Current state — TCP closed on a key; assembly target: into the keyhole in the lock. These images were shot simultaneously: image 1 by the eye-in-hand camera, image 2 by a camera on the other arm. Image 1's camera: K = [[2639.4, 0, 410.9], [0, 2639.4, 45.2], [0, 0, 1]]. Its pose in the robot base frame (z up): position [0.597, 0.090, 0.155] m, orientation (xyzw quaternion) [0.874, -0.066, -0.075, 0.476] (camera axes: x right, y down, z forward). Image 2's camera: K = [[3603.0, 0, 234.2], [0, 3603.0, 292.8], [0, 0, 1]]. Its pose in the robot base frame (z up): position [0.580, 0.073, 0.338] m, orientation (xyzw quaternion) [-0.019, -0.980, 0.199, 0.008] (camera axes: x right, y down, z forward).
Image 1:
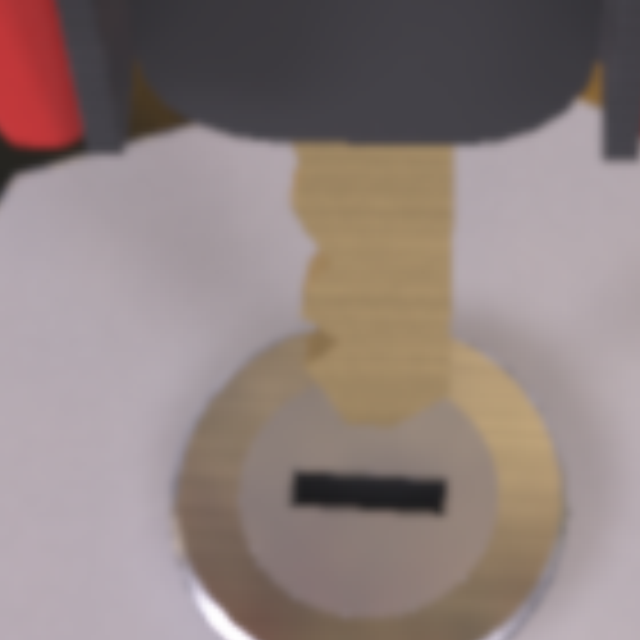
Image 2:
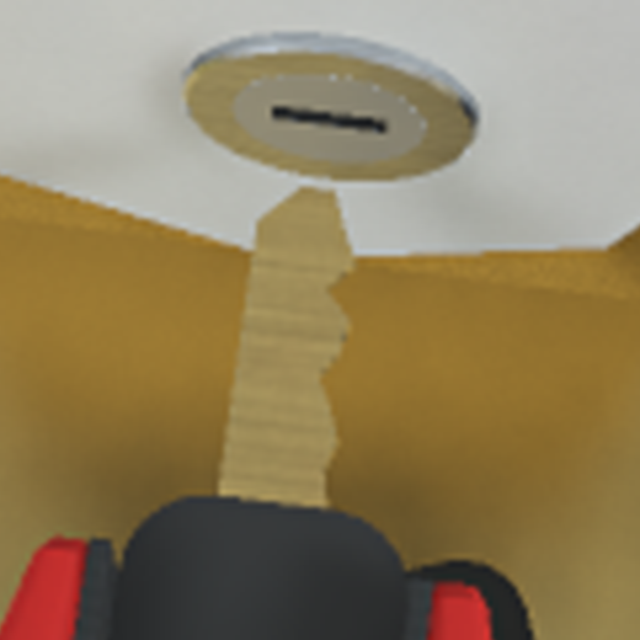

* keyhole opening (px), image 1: (368, 492)
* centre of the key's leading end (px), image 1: (371, 411)
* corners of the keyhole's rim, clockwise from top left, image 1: (292, 469), (448, 479), (445, 516), (288, 507)
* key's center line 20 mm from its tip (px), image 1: (368, 173)
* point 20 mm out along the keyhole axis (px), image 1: (359, 331)
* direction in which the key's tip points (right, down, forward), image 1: [0.00, 0.68, 0.73]
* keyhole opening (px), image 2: (328, 119)
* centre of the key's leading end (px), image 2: (319, 191)
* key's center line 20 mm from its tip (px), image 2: (283, 454)
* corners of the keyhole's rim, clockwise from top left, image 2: (271, 104), (387, 119), (386, 132), (270, 118)
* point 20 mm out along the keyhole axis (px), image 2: (293, 367)
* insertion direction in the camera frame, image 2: [0.14, -0.91, 0.39]
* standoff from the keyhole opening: 4.7 mm
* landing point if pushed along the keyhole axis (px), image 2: (327, 135)
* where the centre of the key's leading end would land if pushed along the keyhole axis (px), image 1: (373, 446)
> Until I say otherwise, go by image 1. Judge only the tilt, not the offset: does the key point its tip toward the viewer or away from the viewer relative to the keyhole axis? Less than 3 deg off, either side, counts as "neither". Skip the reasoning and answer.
toward
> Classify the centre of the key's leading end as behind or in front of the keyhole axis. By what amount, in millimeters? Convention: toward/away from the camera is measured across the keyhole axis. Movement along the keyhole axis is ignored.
2.8 mm behind
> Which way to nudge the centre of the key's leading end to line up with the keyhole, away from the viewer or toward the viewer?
toward
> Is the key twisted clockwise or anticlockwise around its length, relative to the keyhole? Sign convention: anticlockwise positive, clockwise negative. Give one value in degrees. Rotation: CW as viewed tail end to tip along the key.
3
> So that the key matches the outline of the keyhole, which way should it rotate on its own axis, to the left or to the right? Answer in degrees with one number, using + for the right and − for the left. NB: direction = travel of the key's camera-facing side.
-3
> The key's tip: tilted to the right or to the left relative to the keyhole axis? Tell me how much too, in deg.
1 deg left
